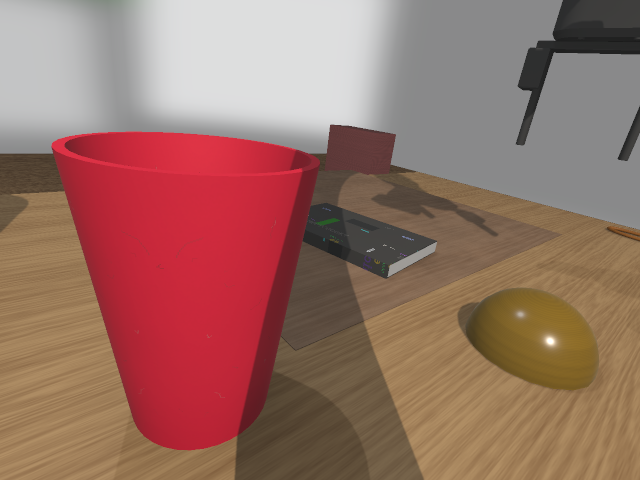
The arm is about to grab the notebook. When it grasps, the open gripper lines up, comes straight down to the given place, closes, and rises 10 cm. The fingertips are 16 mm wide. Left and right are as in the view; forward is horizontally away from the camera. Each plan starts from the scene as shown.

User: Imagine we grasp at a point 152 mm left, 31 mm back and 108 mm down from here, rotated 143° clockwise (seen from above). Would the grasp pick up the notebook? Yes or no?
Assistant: No

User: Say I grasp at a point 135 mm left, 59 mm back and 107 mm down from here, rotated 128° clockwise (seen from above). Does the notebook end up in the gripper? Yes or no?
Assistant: No
